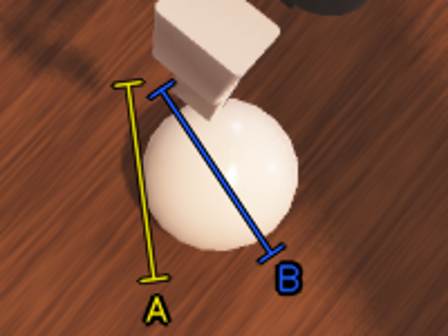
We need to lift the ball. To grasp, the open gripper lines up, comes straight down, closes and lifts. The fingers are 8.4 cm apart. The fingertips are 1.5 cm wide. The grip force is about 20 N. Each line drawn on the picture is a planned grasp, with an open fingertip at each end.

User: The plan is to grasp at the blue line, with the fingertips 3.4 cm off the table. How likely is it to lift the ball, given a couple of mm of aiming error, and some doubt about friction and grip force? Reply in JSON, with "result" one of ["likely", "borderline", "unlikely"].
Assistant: {"result": "likely"}
